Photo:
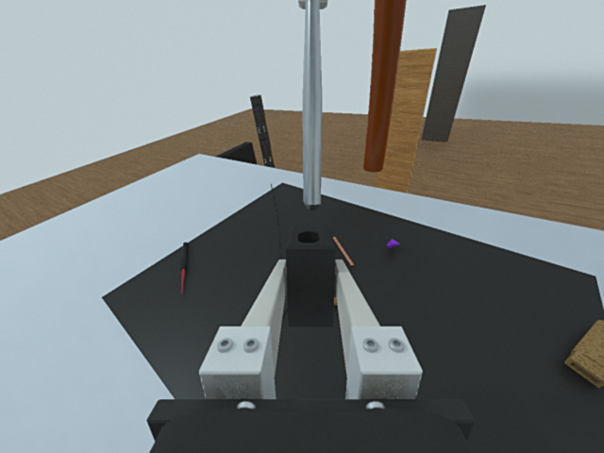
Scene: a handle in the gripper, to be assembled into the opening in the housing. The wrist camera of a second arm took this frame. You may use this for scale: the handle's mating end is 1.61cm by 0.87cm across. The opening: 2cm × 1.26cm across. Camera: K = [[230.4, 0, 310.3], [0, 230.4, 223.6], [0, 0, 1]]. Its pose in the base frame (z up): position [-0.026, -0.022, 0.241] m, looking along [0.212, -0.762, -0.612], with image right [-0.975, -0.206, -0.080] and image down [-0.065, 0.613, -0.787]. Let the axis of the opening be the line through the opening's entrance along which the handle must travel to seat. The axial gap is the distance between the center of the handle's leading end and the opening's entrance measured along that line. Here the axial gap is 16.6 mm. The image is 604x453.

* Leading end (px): (311, 208)
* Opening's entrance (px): (308, 236)
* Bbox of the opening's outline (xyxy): [297, 231, 319, 243]
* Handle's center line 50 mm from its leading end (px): (312, 113)
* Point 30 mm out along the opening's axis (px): (308, 185)
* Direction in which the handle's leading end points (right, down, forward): [0.00, 0.96, 0.29]
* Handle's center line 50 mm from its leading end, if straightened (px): (312, 113)
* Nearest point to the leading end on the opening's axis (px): (308, 209)
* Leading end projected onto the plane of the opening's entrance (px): (311, 235)

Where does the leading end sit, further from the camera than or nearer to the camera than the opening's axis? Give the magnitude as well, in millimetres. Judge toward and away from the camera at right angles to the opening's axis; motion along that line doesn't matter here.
Further, 2 mm

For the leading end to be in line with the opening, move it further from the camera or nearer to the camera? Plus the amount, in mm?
Nearer, 2 mm

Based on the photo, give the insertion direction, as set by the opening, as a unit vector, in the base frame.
[0.00, 0.36, -0.93]

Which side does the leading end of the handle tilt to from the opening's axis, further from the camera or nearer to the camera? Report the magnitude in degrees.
0°

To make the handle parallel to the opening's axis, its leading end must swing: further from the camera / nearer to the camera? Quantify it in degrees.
0°

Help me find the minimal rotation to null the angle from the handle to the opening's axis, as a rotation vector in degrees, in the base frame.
[0, 0, 0]

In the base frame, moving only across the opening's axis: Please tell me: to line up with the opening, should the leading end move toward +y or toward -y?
+y

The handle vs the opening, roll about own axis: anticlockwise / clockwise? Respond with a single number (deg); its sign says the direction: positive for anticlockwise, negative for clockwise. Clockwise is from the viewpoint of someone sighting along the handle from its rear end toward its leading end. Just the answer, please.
10
